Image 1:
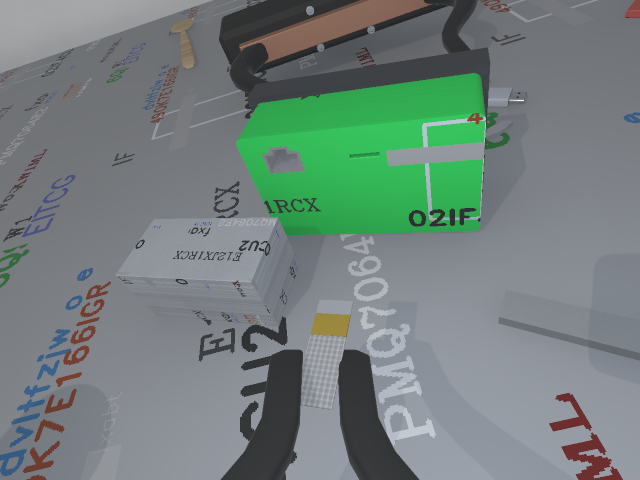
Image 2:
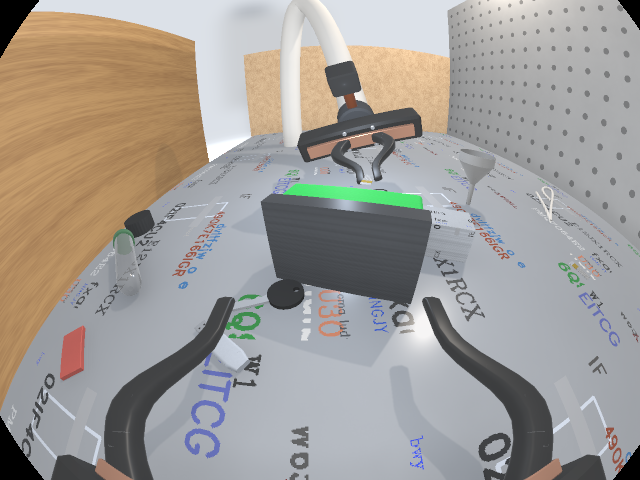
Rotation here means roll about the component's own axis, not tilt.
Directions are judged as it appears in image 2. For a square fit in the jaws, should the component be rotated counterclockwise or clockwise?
Counterclockwise
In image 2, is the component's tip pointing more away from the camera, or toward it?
Toward
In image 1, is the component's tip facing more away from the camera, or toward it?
Away
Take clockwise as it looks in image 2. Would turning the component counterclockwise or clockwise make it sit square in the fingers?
Counterclockwise
